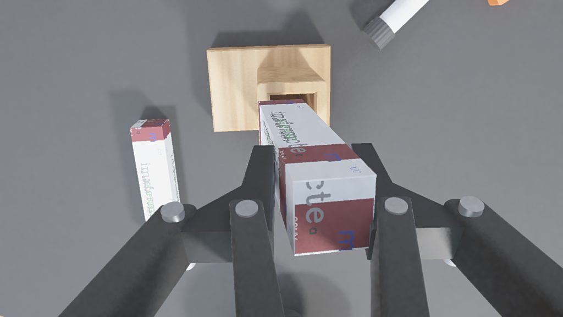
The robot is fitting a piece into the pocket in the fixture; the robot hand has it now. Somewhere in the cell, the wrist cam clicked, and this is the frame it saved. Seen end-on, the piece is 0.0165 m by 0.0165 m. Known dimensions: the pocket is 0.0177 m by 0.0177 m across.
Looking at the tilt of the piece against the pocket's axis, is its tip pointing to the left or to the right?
Left
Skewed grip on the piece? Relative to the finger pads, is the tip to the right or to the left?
Left
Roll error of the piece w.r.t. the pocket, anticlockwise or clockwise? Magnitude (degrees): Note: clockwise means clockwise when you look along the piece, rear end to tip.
0 degrees
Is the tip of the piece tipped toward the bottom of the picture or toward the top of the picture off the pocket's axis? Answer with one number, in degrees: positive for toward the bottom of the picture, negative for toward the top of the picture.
0
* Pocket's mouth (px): (292, 116)
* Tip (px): (280, 121)
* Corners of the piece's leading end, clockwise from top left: (257, 101), (301, 98), (301, 140), (259, 143)
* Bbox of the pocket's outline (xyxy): [269, 93, 314, 138]
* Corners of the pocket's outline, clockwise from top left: (269, 95), (314, 93), (314, 136), (271, 138)
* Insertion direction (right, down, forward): [-0.06, -0.34, 0.94]
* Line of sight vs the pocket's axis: 15 degrees
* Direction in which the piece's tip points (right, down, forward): [-0.14, -0.33, 0.93]
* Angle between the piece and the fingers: 20 degrees
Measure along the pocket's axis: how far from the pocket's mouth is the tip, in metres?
Can't tell exactly when looking along the axis: roughly 0.0030 to 0.0200 m. A side view would settle it.
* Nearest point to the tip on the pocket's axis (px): (294, 121)
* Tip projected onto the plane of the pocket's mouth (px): (279, 116)
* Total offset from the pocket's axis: 0.0054 m
